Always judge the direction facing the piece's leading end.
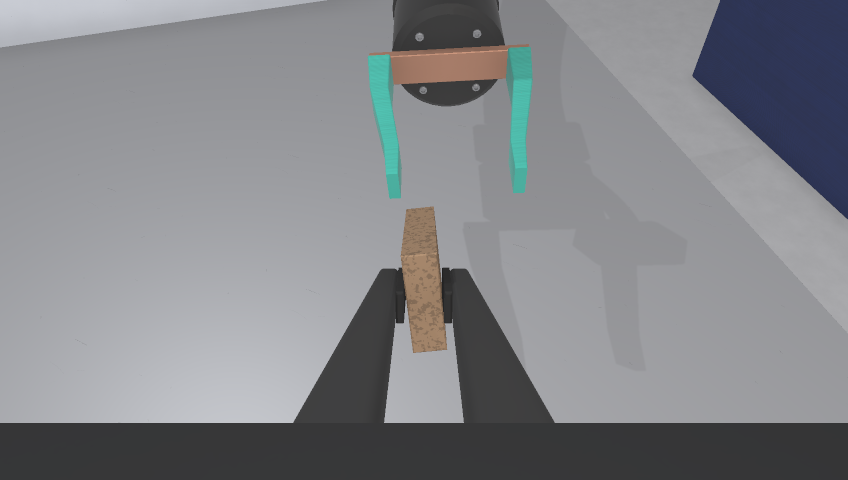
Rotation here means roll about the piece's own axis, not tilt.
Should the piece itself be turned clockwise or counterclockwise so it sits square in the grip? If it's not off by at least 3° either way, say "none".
Counterclockwise
